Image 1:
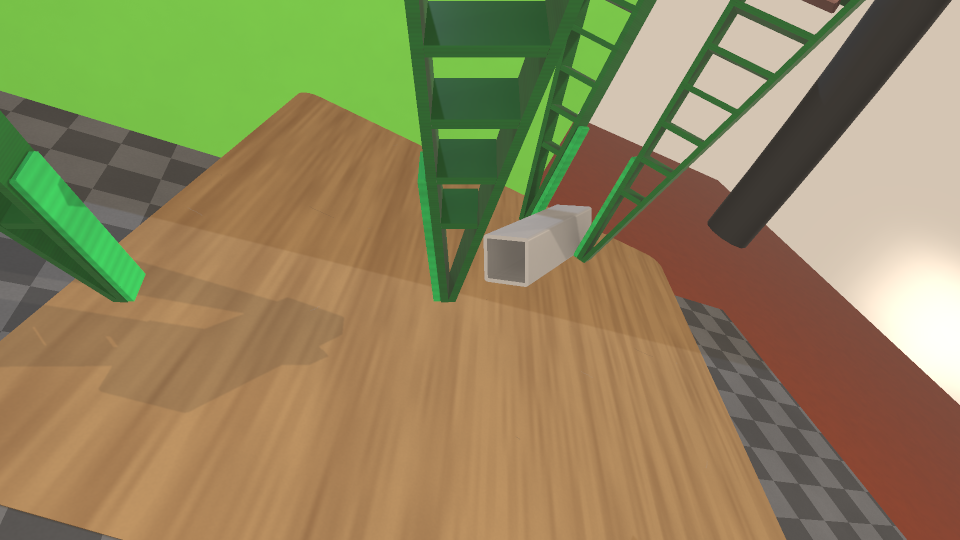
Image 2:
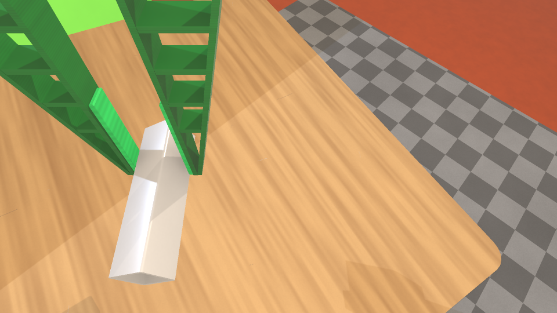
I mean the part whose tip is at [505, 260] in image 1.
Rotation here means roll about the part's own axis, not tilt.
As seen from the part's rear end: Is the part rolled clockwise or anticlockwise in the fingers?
clockwise

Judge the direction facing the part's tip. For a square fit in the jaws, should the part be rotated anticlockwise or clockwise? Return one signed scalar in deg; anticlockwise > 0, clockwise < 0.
-28.3

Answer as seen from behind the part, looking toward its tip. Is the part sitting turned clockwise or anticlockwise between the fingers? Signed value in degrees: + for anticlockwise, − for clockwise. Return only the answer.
-28.3
